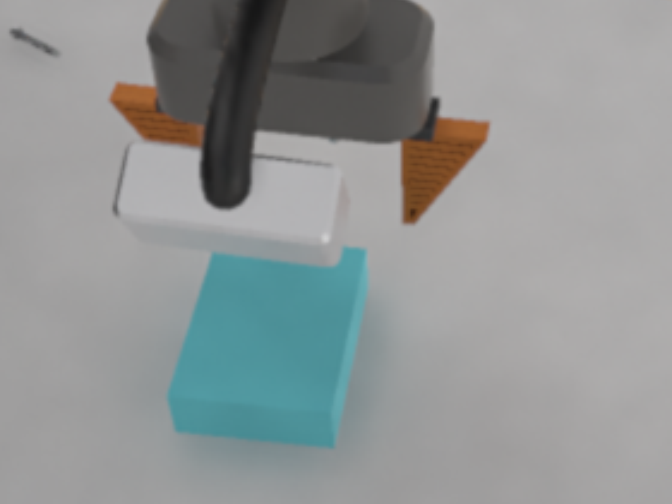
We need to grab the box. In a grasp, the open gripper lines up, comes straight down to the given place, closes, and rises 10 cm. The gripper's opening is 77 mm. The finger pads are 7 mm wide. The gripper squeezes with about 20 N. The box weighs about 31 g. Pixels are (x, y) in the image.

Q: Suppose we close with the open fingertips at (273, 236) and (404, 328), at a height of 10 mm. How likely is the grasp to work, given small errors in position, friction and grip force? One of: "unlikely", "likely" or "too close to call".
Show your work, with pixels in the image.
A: Way in: clear.
The fingers overlap it by 13 mm from their tips.
They meet a corner or a slope.
That's too steep for friction to hold.
Answer: unlikely
